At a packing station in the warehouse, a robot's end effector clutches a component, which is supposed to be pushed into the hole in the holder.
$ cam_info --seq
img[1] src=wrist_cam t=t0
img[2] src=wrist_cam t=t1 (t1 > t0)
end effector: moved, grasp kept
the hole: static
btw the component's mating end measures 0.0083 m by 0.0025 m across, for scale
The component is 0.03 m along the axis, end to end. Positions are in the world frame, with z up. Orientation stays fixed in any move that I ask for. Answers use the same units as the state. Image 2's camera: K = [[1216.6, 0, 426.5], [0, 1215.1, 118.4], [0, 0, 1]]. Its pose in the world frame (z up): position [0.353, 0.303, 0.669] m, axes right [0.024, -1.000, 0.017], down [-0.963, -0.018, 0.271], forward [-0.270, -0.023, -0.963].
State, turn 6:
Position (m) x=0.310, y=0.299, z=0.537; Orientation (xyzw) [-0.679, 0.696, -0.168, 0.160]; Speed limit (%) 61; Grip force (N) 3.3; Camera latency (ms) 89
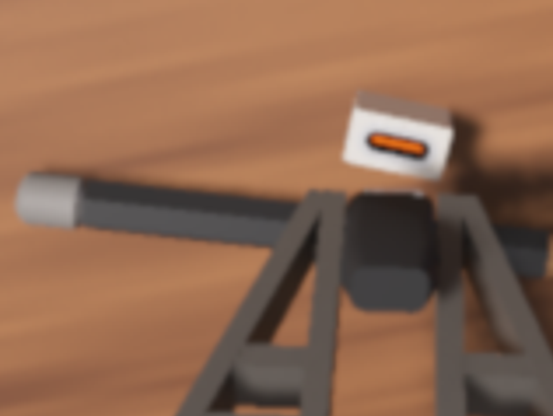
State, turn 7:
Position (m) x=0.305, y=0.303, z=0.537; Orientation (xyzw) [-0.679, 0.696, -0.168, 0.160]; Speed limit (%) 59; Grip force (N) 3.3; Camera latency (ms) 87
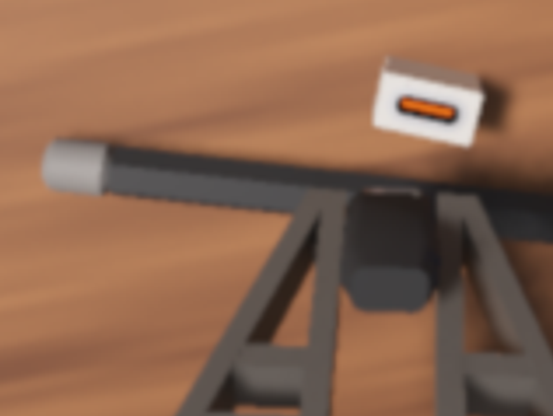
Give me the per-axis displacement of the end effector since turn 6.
x=-0.005, y=0.004, z=0.000

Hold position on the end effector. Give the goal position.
x=0.305, y=0.303, z=0.537
